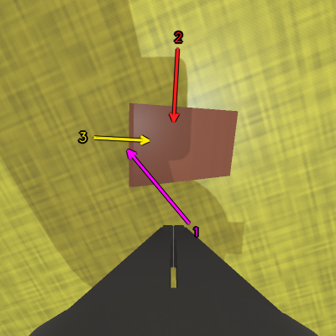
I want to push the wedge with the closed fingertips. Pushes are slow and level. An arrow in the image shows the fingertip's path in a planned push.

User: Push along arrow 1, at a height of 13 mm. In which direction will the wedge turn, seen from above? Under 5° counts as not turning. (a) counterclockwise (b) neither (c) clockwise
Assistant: c
